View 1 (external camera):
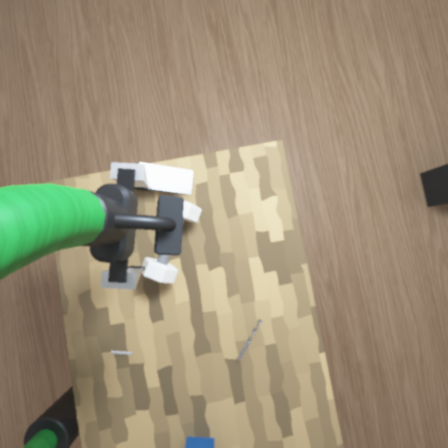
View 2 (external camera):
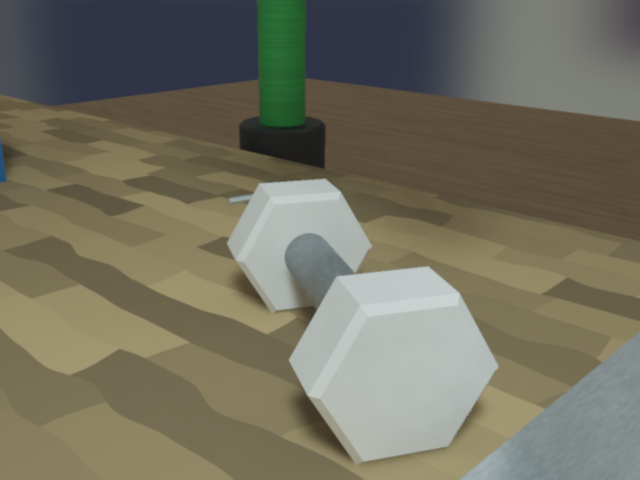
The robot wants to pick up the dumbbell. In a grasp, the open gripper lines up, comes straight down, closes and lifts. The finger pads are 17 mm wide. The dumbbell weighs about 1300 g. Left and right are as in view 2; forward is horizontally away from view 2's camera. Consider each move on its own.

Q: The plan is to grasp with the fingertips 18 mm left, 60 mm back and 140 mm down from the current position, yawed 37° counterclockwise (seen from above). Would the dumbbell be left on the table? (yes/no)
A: yes

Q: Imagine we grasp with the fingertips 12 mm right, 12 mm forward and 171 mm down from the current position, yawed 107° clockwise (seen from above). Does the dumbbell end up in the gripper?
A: Yes.

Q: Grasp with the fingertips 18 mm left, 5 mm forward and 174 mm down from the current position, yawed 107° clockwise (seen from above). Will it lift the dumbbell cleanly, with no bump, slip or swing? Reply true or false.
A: true

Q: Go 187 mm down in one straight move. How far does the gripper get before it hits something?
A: About 145 mm

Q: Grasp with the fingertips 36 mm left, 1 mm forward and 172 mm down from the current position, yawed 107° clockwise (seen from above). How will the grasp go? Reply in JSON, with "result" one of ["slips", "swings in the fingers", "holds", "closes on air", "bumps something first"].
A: {"result": "holds"}

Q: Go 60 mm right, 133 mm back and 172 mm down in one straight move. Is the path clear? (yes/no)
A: no
